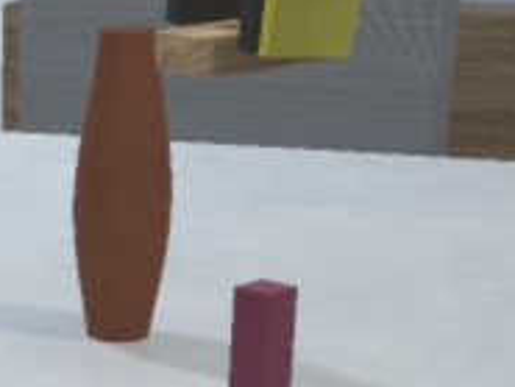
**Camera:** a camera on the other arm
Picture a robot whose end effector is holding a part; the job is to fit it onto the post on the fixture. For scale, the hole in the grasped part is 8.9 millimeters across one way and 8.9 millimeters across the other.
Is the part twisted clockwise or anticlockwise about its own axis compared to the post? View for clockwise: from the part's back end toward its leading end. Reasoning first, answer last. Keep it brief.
Across its leading end, its midline runs from (181, 74) to (316, 53)
Matched to the post, that would run from (202, 75) to (294, 52)
So it's rolled about 26° clockwise
So: Clockwise
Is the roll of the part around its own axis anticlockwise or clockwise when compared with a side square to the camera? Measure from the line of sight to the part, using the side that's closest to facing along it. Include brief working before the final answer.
Across its leading end, its midline runs from (181, 74) to (316, 53)
Square to the camera, that would run from (176, 71) to (324, 55)
So it's rolled about 25° anticlockwise
So: Anticlockwise
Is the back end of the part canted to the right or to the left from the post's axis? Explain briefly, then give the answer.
Leading end at (249, 63)
10 mm back along its center line: (246, 1)
If it were straight, that would be at (253, 1)
The difference has a component of 6.5 px to the left
At about 6.4 px/mm, that's 6.5 / 6.4 = 1.0 mm
Its back end leans asin(1.0 / 10) = 6° that way, so its leading end points to the right
So: Left
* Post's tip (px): (265, 286)
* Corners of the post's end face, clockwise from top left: (233, 286), (262, 278), (298, 286), (269, 294)
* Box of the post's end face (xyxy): [233, 278, 298, 294]
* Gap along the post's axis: 37.9 mm
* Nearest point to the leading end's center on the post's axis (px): (280, 62)
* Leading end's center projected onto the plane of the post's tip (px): (236, 288)
